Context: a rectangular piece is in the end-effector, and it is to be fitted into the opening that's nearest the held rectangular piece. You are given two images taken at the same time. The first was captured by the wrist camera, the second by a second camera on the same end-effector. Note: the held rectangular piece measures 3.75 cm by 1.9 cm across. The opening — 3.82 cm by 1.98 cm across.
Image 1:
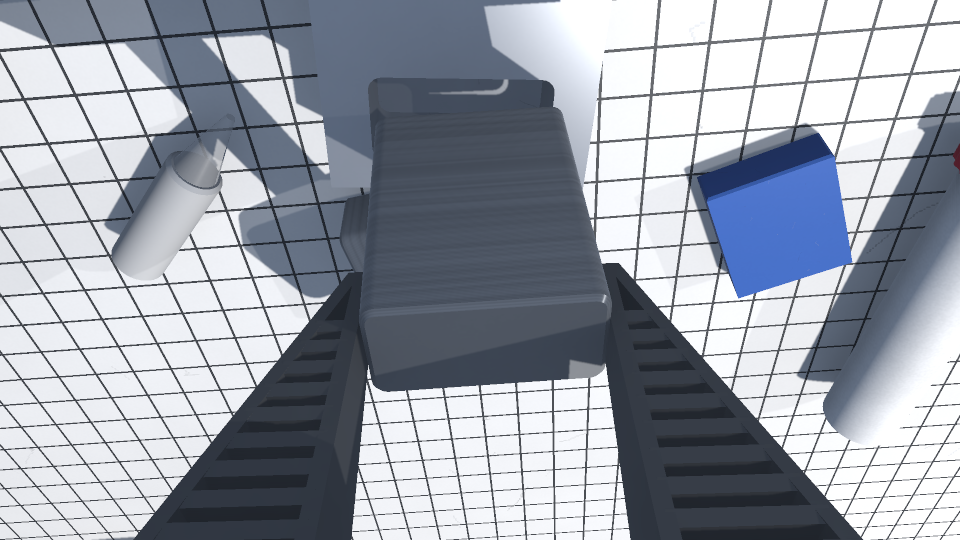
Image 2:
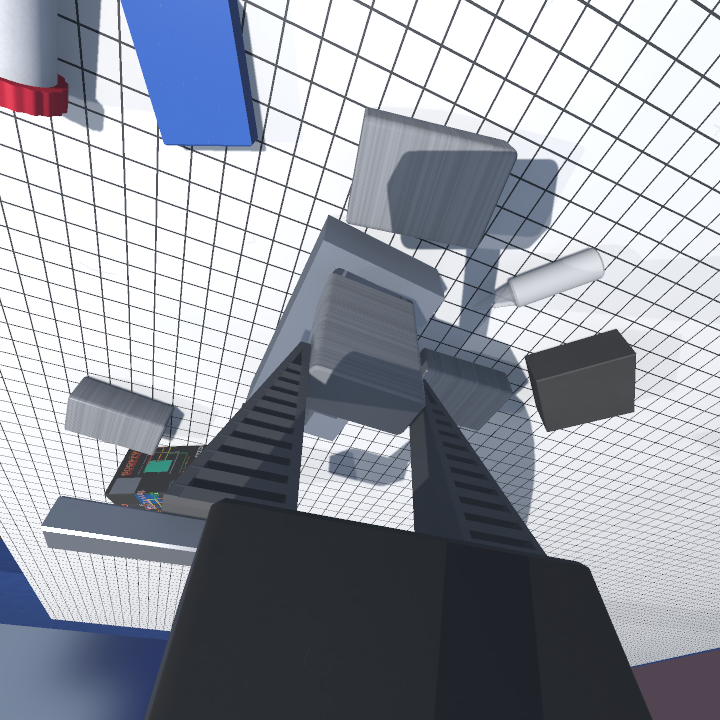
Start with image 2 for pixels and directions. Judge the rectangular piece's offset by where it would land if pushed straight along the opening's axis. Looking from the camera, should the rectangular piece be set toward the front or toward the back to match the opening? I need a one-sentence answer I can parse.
It should be set toward the back.
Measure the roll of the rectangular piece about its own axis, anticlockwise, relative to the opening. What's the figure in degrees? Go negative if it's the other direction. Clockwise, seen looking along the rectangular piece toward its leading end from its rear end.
4
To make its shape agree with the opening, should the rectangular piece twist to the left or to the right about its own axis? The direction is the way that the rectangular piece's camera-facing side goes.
Right
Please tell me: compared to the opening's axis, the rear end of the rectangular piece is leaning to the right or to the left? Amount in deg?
Left, 1°
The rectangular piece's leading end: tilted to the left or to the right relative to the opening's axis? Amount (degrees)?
Right, 1°
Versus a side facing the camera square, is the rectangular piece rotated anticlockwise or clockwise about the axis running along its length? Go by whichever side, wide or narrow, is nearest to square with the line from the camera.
Clockwise
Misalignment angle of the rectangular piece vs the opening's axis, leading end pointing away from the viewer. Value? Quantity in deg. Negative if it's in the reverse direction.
0
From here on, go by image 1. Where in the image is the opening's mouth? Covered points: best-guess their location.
[461, 121]
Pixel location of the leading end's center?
[471, 150]
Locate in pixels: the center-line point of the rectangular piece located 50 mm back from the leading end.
[485, 327]
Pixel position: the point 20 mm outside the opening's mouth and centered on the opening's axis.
[462, 176]
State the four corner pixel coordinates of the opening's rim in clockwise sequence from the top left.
[367, 77], [556, 80], [547, 161], [373, 159]
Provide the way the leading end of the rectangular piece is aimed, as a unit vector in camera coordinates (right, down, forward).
[-0.06, -0.67, 0.74]
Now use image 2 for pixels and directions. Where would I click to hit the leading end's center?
[365, 305]
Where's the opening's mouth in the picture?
[366, 302]
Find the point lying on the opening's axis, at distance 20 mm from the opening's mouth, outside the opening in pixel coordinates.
[366, 330]
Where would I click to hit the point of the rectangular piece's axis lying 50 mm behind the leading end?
[360, 394]
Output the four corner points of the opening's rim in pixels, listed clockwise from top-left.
[336, 265], [416, 302], [393, 334], [317, 302]
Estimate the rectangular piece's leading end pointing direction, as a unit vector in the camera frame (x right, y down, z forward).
[0.04, -0.67, 0.74]
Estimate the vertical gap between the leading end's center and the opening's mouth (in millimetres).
7.1 mm
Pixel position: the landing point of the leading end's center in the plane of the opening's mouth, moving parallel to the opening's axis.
[365, 296]
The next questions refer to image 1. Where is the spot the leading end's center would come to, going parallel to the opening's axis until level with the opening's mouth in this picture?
[470, 131]
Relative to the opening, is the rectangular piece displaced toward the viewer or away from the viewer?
Away from the viewer
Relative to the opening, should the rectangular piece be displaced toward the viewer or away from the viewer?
Toward the viewer
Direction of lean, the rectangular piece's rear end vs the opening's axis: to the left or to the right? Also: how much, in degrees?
Right, 1°
